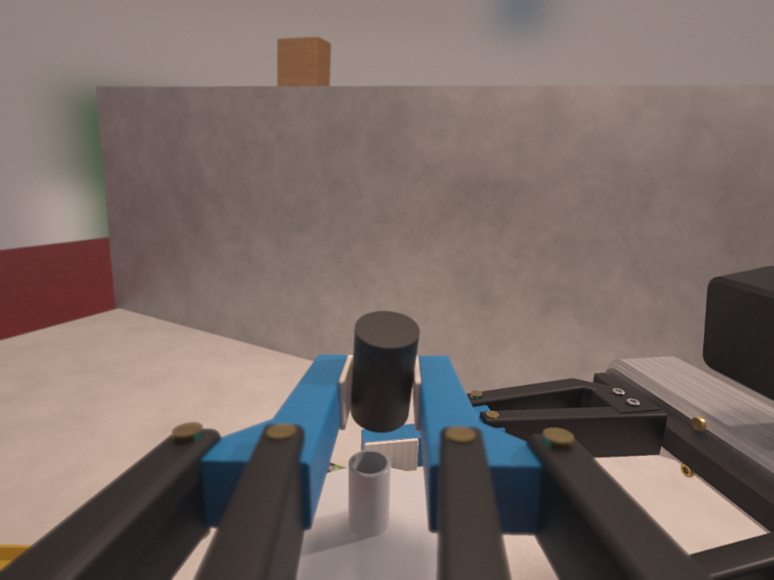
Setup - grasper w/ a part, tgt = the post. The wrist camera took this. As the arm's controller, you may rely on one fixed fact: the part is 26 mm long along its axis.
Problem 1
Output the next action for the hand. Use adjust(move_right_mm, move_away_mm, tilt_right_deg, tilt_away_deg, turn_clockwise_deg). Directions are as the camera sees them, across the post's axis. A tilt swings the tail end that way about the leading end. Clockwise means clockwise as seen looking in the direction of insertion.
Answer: adjust(-2.4, -4.8, -3, 13, 0)

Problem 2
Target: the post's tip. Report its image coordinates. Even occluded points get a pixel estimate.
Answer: [369, 462]

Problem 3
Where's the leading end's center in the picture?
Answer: [379, 411]

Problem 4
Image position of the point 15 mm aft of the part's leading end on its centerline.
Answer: [383, 365]

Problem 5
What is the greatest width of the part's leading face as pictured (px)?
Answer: 58

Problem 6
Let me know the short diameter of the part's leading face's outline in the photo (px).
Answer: 42

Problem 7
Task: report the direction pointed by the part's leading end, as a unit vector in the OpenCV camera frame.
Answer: [-0.08, 0.88, 0.47]

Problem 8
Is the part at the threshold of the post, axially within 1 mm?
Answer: No

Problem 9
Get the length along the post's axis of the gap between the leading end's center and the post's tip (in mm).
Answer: 11.7

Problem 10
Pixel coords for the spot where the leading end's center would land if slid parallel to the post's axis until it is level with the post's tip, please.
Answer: [378, 450]
